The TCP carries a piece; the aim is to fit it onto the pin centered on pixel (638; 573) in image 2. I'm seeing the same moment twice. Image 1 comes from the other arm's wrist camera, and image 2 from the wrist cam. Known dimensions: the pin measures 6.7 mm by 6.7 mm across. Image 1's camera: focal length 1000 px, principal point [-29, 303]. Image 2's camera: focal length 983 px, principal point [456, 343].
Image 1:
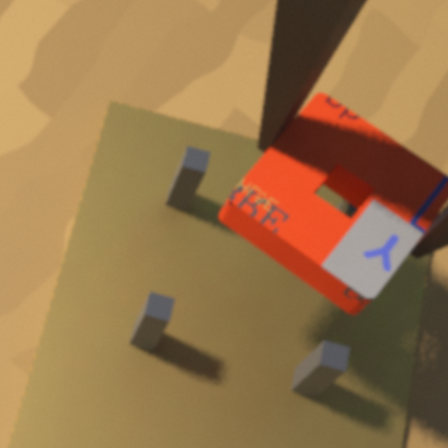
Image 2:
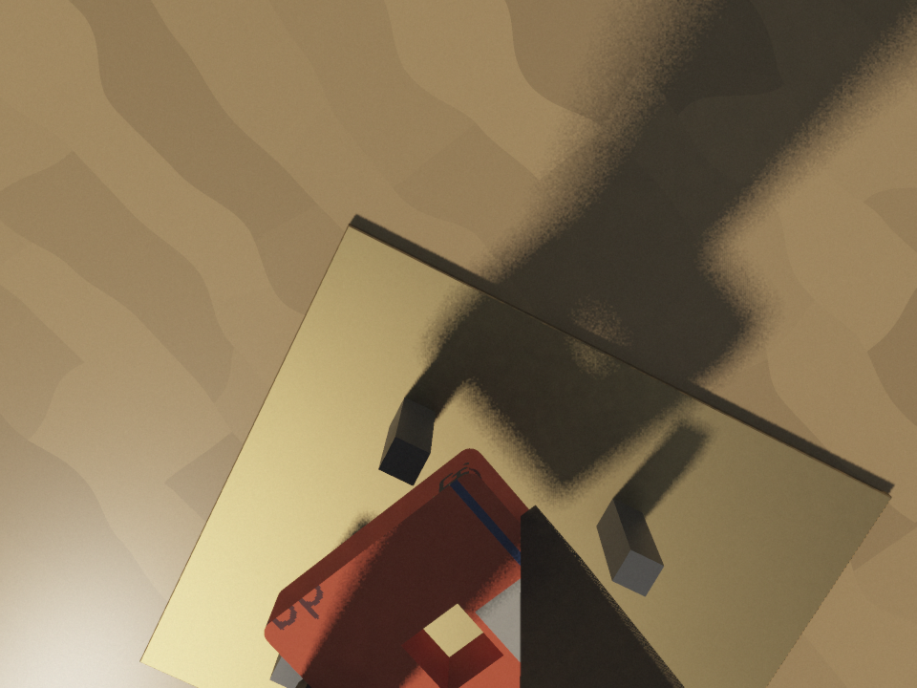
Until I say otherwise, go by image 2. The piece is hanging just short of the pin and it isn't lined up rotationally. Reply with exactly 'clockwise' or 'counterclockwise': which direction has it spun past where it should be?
clockwise
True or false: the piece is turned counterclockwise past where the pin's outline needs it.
False
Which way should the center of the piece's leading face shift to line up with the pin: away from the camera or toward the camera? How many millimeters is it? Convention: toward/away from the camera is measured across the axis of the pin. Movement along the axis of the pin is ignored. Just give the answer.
Away, 7.2 mm
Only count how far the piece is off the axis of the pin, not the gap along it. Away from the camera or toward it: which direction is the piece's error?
Toward the camera.
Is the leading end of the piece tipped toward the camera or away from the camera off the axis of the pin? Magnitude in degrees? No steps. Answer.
0°
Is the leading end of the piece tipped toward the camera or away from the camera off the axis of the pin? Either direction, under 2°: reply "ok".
ok
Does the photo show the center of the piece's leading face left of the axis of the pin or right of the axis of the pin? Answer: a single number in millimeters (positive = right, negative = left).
-31.4
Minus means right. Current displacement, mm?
31.4 mm
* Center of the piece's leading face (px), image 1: [328, 211]
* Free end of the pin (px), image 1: [334, 355]
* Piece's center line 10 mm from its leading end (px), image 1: [343, 192]
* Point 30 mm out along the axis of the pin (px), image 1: [381, 313]
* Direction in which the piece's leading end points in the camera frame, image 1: [-0.02, 0.37, 0.93]
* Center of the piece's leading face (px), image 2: [453, 614]
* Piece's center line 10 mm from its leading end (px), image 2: [452, 648]
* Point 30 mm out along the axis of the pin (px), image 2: [671, 668]
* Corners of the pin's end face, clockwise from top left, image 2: [630, 549], [664, 566], [645, 596], [612, 581]
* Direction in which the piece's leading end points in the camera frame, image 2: [0.02, -0.24, 0.97]
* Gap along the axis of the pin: 18.1 mm
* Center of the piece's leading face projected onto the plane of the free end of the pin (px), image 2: [455, 561]
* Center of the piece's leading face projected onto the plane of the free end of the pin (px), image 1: [305, 242]
